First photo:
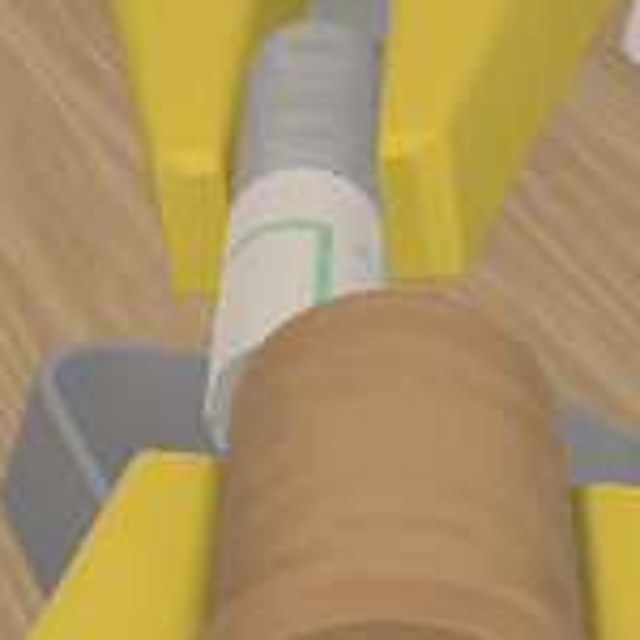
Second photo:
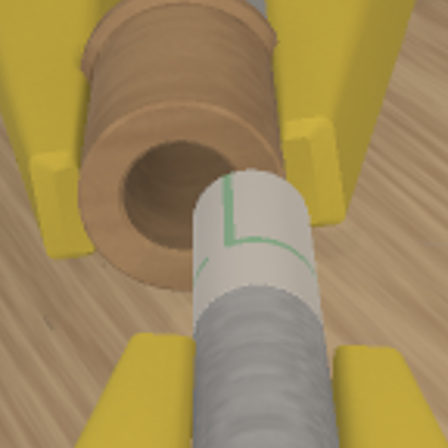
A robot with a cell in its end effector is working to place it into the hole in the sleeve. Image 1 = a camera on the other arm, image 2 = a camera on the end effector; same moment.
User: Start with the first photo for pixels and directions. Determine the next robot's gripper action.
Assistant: Shift the cell 6.1 mm to the right and 1.4 mm toward the viewer. Then slide it straight in.
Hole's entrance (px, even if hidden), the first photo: [394, 428]
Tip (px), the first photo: [291, 413]
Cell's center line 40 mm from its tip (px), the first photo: [313, 103]
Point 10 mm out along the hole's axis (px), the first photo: [394, 333]
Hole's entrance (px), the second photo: [181, 199]
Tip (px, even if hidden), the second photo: [250, 220]
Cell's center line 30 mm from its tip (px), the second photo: [263, 409]
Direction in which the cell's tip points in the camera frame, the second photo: [0.06, -0.29, 0.96]
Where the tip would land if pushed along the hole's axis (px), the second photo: [249, 205]
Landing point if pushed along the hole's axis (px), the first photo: [289, 442]
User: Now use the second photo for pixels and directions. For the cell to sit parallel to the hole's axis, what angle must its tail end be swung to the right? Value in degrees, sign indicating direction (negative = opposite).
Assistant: 0
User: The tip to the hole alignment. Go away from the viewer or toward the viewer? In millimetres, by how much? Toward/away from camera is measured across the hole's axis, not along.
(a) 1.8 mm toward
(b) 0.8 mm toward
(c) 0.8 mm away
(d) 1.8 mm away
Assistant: b
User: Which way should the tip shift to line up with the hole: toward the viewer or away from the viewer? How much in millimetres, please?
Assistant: Toward, 0.8 mm
